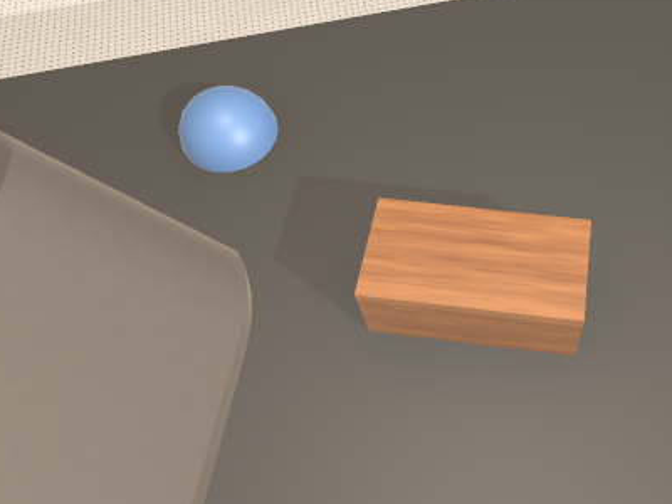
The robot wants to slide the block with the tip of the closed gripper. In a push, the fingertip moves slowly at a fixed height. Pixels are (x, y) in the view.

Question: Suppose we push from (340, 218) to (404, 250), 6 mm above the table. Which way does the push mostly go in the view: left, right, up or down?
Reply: right

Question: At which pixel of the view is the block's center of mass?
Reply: (477, 277)

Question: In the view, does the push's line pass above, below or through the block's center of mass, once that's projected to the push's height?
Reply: Through it

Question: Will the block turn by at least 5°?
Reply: No.
